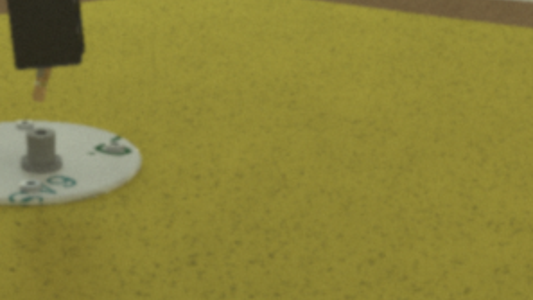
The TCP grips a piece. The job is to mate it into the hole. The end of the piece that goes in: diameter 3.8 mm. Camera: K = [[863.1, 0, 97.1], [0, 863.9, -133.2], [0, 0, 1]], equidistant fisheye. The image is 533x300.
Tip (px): (37, 100)
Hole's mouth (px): (40, 132)
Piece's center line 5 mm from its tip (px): (41, 84)
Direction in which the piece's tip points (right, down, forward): [-0.22, 0.98, 0.03]
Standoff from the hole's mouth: 1.2 cm
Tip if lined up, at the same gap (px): (40, 95)
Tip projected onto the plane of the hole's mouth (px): (38, 137)

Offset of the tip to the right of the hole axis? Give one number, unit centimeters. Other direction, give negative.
-0.1

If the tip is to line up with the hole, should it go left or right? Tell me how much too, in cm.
Right, 0.1 cm

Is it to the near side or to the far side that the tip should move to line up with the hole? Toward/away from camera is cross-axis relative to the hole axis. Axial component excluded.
Far side

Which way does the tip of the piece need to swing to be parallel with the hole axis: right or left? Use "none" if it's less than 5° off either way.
Right

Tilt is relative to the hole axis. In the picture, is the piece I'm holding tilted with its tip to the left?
Yes

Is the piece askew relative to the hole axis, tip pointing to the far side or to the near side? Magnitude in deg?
Can't tell exactly from this view: probably between 30° to the near side and 6° to the far side. A closer look or another angle would help.
